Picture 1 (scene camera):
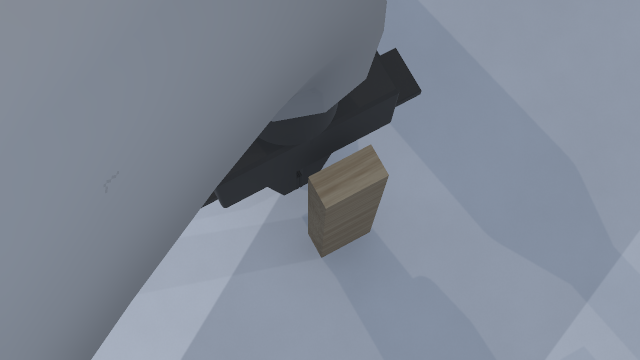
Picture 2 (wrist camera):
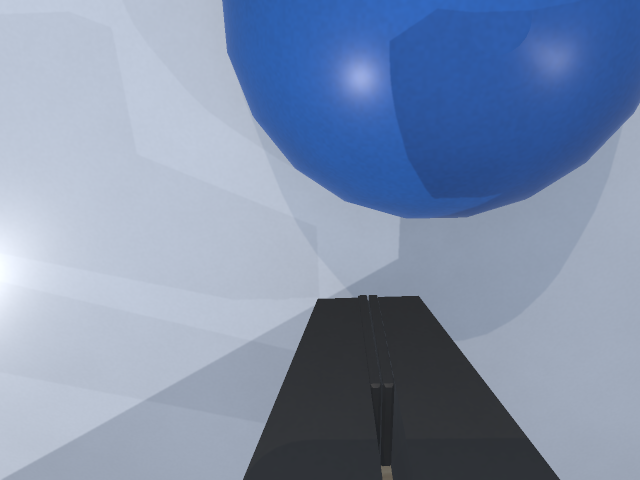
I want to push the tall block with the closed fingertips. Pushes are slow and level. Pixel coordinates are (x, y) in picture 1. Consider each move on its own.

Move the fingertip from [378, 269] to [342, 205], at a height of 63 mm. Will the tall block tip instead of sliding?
Yes

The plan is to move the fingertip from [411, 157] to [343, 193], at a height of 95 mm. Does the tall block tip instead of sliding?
Yes

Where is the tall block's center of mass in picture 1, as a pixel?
[343, 208]
